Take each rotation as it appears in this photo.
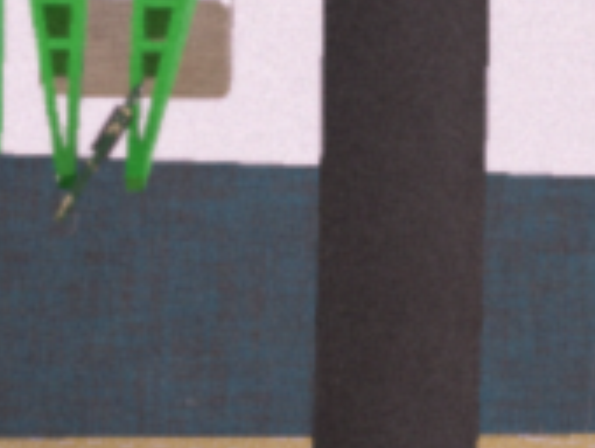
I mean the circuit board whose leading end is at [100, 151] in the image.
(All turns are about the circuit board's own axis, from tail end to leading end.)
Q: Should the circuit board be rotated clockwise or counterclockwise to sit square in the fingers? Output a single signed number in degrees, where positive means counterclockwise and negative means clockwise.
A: 30

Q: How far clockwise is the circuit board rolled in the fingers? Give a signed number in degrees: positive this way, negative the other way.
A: 30
